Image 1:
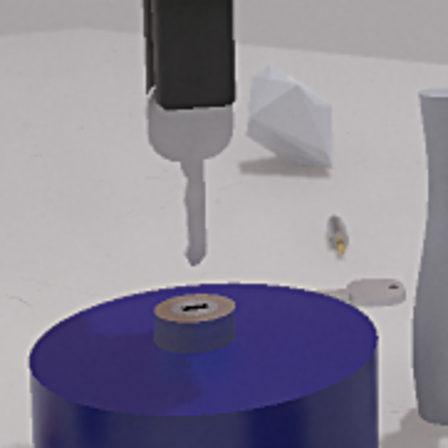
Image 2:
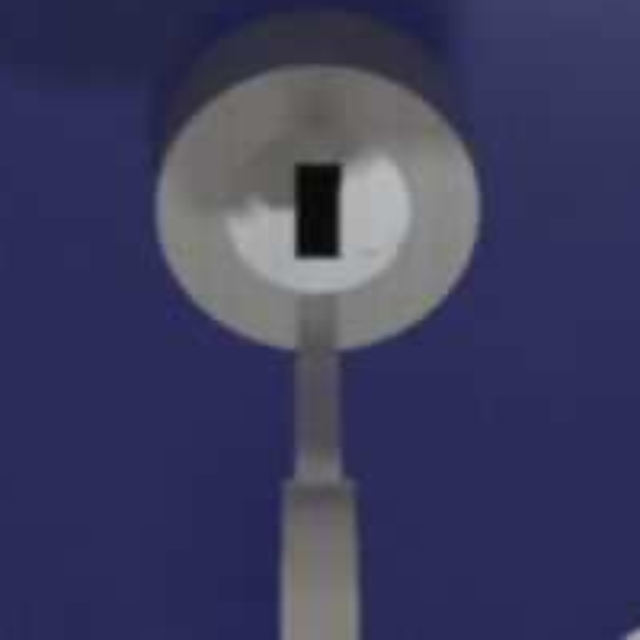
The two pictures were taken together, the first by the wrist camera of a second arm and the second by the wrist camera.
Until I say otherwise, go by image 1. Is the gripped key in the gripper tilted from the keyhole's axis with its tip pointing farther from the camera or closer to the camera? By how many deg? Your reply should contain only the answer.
0.2 degrees closer

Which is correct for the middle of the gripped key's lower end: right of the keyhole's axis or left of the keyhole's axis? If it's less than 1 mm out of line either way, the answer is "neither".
neither

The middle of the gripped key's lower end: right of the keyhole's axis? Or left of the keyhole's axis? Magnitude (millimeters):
0.0 mm

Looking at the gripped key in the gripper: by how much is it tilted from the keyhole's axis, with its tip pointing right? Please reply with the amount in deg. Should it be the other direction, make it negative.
0.1
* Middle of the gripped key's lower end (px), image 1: x=194, y=264
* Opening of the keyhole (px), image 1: x=195, y=307
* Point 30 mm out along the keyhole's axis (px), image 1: x=192, y=202
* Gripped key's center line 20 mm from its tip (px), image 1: x=192, y=193
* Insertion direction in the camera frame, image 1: [-0.01, 0.99, 0.15]
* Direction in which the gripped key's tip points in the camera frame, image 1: [0.00, 0.99, 0.15]
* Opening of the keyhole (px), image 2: x=317, y=211
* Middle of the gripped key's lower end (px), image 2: x=317, y=307
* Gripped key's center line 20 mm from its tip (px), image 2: x=318, y=494
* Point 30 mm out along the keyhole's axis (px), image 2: x=317, y=469
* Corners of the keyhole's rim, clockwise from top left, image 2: x=293, y=163, x=341, y=163, x=341, y=258, x=293, y=258
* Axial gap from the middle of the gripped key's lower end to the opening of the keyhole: 12.4 mm
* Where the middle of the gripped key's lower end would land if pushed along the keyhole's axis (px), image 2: x=317, y=211
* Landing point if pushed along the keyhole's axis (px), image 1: x=195, y=307
